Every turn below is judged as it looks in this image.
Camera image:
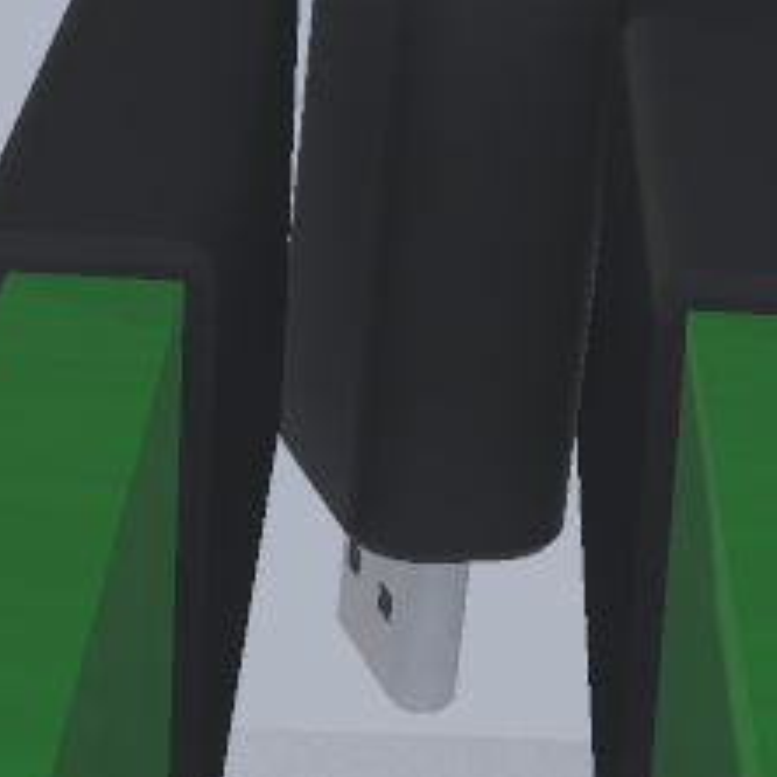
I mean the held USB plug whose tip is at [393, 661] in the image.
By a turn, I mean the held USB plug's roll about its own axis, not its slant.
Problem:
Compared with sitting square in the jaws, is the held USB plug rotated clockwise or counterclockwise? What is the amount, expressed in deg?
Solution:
Counterclockwise, 19.9°
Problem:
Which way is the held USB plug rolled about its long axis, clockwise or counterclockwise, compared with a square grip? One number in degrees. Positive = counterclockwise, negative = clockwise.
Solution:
19.9
